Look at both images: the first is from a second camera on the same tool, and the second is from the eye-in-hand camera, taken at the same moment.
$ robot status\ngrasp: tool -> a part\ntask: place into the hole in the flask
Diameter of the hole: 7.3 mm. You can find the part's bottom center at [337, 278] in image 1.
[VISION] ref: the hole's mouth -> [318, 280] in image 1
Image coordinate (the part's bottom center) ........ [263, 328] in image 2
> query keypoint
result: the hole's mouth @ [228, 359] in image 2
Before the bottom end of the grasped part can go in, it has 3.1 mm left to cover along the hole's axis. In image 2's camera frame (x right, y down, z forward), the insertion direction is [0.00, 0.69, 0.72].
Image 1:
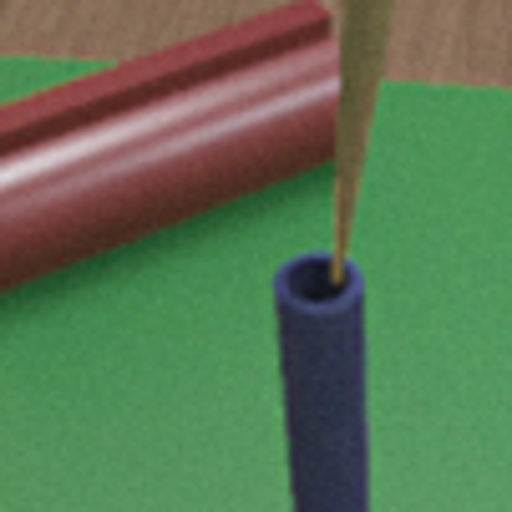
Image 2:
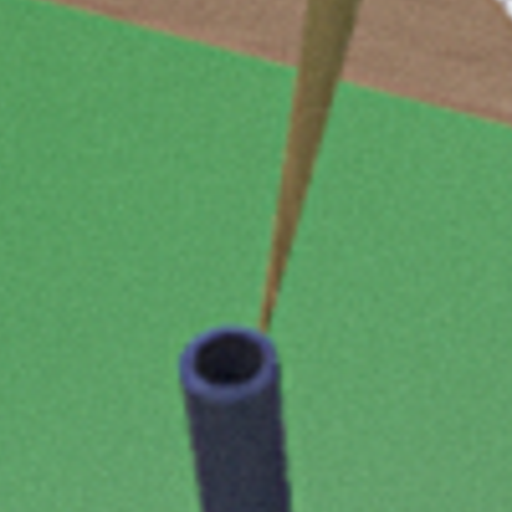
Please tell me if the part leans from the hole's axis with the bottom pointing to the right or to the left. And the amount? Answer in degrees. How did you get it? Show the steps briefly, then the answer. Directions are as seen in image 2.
Bottom at [263, 328]
30 mm back along its center line: [315, 85]
If it were straight, that would be at [240, 89]
The difference has a component of 75.6 px to the right
At about 11.7 px/mm, that's 75.6 / 11.7 = 6.5 mm
Its tail end leans asin(6.5 / 30) = 13° that way, so its bottom points to the left
Final answer: Left, 13°
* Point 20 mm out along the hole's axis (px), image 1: [310, 134]
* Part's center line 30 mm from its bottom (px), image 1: [359, 85]
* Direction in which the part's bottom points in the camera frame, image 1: [-0.10, 0.54, 0.84]
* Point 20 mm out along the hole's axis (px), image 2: [210, 212]
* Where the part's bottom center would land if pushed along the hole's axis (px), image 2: [265, 350]
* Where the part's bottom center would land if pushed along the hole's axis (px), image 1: [338, 299]

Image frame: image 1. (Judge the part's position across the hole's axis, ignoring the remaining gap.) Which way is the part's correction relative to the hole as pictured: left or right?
Left
